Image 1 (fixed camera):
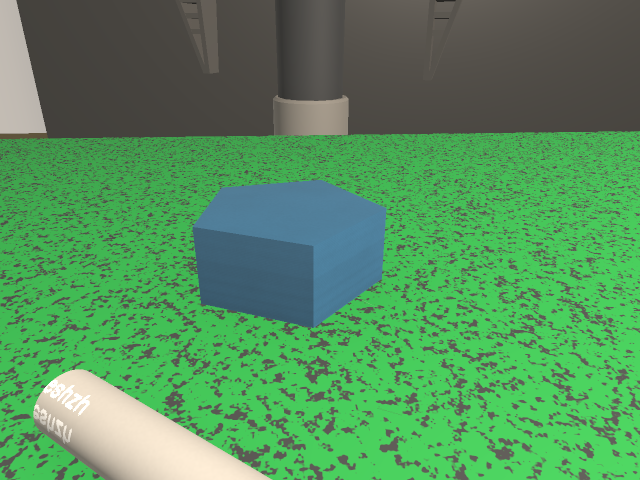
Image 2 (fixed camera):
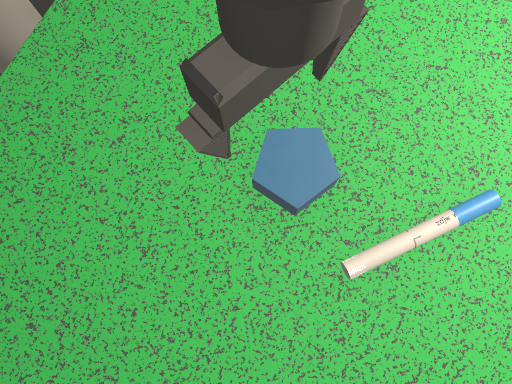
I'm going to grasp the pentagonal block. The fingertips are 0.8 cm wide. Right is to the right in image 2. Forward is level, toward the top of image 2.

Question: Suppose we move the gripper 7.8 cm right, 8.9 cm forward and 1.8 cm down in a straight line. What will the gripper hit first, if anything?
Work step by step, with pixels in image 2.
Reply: Path of the gripper's tip: (272, 114) to (368, 19)
Height above the table: 7.4 cm to 5.7 cm
Nothing is in the way.
Answer: Nothing
